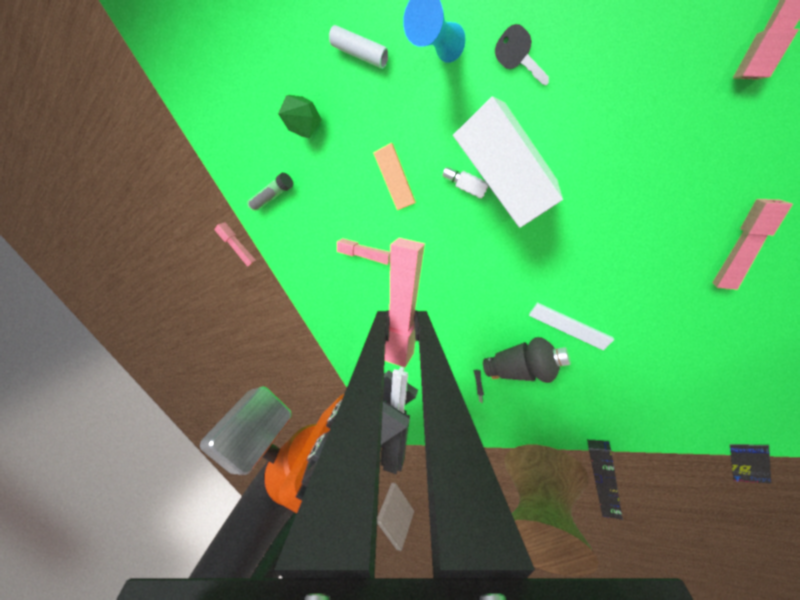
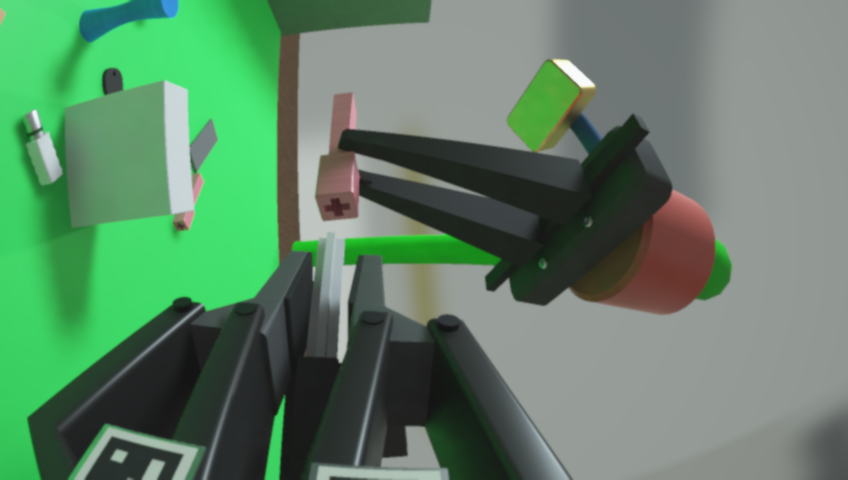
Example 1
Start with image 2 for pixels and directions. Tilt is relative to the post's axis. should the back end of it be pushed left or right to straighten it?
right
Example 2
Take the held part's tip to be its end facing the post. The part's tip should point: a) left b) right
a
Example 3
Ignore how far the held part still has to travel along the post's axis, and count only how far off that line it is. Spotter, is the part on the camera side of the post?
Yes
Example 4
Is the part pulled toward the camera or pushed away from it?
pulled
